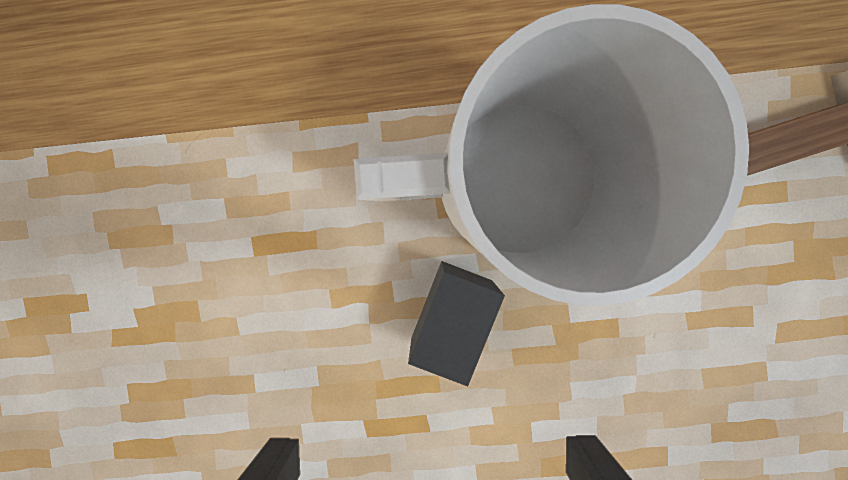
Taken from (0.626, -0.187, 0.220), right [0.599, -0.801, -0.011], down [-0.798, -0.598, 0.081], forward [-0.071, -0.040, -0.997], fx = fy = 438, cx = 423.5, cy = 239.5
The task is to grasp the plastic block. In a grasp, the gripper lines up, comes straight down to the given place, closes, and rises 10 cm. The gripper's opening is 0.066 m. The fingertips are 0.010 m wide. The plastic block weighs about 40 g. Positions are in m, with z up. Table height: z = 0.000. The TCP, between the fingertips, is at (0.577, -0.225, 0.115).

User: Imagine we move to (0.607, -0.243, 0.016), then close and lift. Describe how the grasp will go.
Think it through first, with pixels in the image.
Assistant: Open fingertips: (429, 310) and (569, 308)
Their height above the table: 0.016 m
Way in: a finger hits the plastic block at (425, 332).
Answer: A finger hits the plastic block on the way in.
